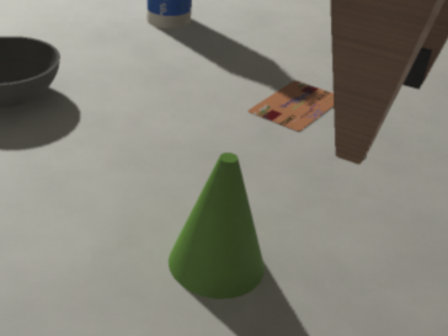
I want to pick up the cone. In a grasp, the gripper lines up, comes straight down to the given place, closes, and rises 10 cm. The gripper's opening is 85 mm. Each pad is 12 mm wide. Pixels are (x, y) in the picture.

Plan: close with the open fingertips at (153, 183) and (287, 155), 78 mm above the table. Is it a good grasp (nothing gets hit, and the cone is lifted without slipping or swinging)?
Yes
